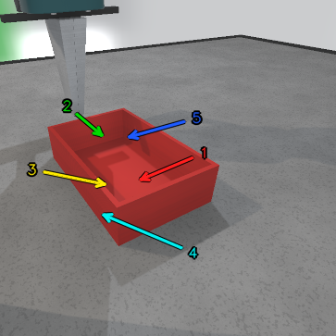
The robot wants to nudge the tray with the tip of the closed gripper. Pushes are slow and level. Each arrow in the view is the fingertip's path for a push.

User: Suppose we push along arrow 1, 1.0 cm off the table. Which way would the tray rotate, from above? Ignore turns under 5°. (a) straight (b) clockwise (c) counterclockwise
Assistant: b
